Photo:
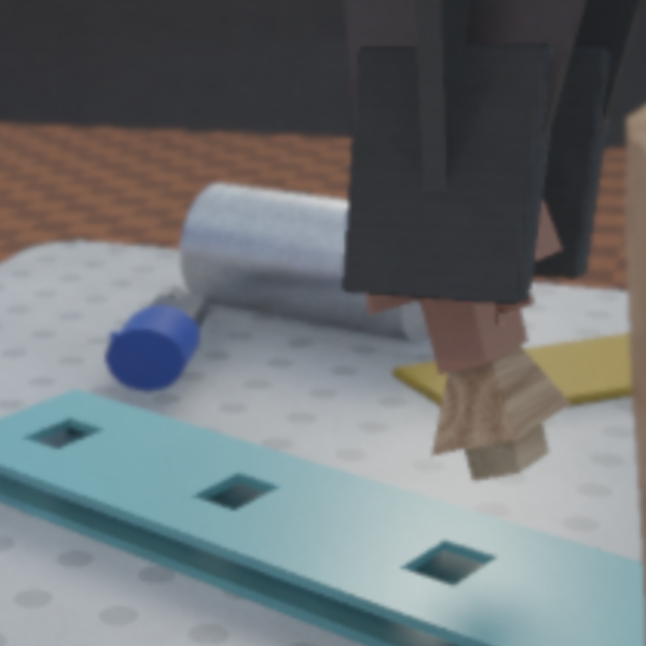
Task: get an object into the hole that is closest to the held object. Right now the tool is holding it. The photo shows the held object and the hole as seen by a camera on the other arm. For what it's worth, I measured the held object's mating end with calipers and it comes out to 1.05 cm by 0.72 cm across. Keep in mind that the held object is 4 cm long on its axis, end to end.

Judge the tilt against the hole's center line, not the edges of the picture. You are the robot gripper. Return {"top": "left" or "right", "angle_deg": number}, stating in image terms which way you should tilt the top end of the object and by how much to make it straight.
{"top": "right", "angle_deg": 21}
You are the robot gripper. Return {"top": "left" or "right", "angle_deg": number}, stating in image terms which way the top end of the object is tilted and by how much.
{"top": "left", "angle_deg": 21}
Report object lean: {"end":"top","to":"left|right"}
{"end":"top","to":"left"}
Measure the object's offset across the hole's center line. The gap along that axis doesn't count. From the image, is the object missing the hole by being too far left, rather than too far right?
No
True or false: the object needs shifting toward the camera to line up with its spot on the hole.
True
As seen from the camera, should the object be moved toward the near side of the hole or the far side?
near
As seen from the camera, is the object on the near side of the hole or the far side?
far
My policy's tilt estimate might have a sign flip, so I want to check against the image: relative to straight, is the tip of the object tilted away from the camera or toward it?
The tip is tilted toward the camera.
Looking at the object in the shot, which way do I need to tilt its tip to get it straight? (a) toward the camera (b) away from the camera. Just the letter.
b
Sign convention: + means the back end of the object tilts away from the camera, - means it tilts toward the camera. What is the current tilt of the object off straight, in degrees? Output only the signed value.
+12
